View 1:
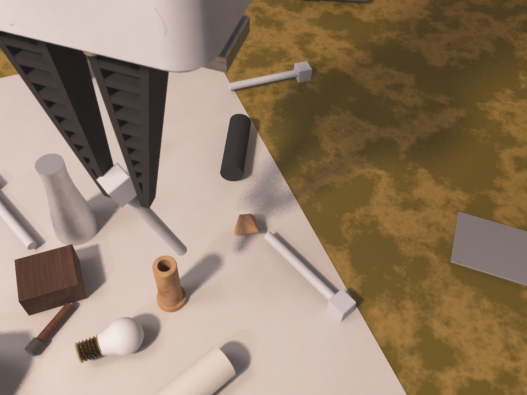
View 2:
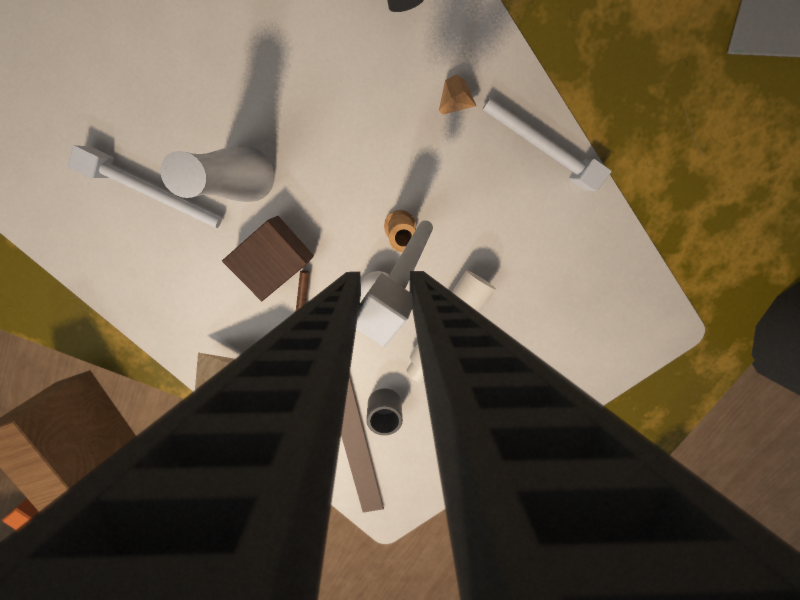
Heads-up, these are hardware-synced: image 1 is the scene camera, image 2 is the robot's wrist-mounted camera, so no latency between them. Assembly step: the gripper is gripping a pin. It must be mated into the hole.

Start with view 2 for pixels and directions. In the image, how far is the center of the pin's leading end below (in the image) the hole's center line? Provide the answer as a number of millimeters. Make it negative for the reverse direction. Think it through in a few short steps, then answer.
Tip at [425, 227], hole at [403, 238]
Gap along the axis ≈ 10.5 mm
Pushed straight in, it lands at [422, 224]
Its miss has a component of 13.8 px up in the image
Scale that way ≈ 2.27 px/mm
Offset = 13.8 / 2.27 = 6.1 mm
Final answer: -6.1
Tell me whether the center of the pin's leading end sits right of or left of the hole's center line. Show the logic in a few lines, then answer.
Tip at [425, 227], hole at [403, 238]
Gap along the axis ≈ 10.5 mm
Pushed straight in, it lands at [422, 224]
Its miss has a component of 19.1 px right
Scale that way ≈ 2.26 px/mm
Offset = 19.1 / 2.26 = 8.5 mm
Final answer: right
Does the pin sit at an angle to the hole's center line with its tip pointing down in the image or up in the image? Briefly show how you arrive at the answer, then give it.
Tip at [425, 227]
50 mm back along its center line: [396, 282]
If it were straight, that would be at [445, 252]
The difference has a component of 32.0 px down in the image
At about 3.38 px/mm, that's 32.0 / 3.38 = 9.5 mm
Its rear end leans asin(9.5 / 50) = 11° that way, so its tip points up in the image
Final answer: up
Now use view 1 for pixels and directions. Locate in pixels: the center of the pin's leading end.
[181, 250]
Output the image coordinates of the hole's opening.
[164, 265]
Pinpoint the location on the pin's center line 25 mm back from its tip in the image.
[161, 228]
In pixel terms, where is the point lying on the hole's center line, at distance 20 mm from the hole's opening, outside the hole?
[160, 245]
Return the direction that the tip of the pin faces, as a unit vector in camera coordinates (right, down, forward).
[0.28, 0.51, 0.81]
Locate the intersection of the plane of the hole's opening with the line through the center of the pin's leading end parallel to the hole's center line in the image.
[183, 260]
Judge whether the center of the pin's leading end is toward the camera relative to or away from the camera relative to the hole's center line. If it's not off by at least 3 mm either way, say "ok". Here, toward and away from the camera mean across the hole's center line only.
ok
